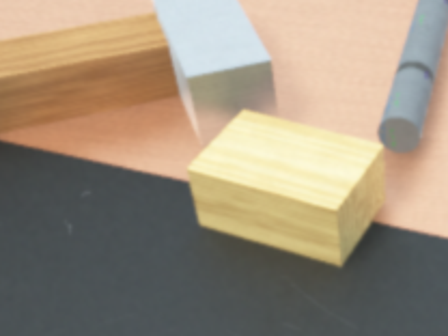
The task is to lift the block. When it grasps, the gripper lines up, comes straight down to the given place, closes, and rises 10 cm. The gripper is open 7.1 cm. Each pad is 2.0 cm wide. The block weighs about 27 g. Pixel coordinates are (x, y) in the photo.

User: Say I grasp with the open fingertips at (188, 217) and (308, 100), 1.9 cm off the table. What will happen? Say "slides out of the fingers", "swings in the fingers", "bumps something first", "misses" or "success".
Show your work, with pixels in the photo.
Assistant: Way in: clear.
The fingers overlap it by 0.4 cm from their tips.
Width at the pads: 3.5 cm
Once gripped, the pads press on it head-on.
Weight: about 27 g
Center of mass: (290, 185), 1.4 cm horizontally from the middle of where it's gripped
The pads can hold that.
Answer: success
